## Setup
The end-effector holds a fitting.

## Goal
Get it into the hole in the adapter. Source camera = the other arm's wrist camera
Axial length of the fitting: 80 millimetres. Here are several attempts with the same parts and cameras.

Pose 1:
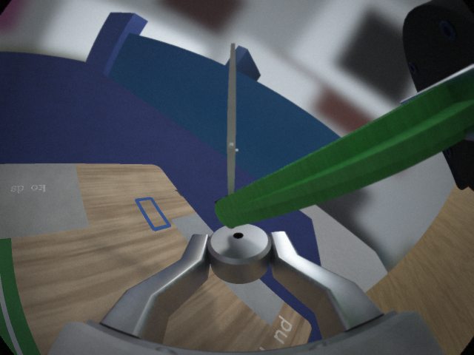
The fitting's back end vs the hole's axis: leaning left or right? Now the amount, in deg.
Right, 3 deg

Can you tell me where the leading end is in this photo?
[231, 225]

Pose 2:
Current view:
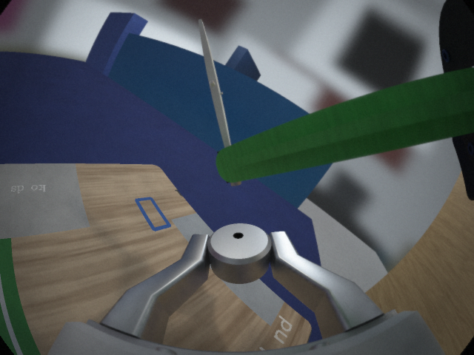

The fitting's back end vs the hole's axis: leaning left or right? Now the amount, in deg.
Left, 10 deg

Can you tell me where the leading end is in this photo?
[236, 184]

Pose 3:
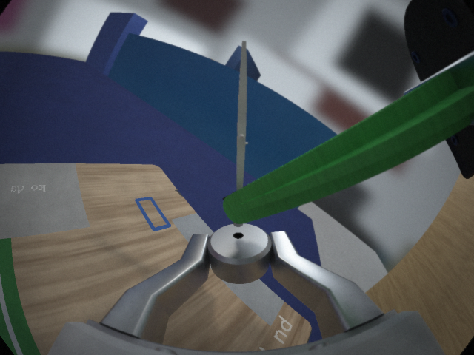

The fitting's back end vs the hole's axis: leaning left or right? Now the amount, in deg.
Right, 3 deg

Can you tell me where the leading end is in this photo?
[238, 224]

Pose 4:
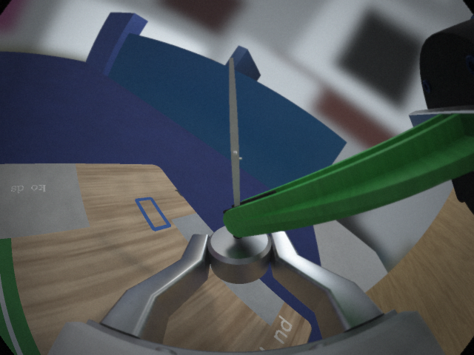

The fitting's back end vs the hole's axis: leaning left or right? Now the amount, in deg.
0 deg

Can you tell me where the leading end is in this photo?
[238, 235]

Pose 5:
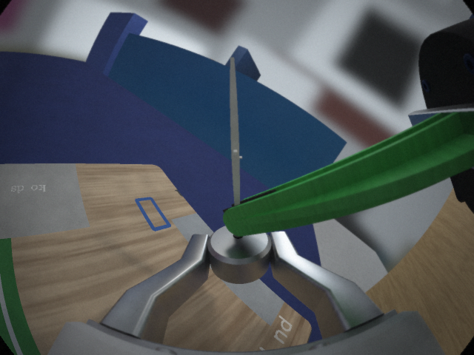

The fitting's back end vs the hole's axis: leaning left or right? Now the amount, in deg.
0 deg

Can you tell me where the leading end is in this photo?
[238, 234]
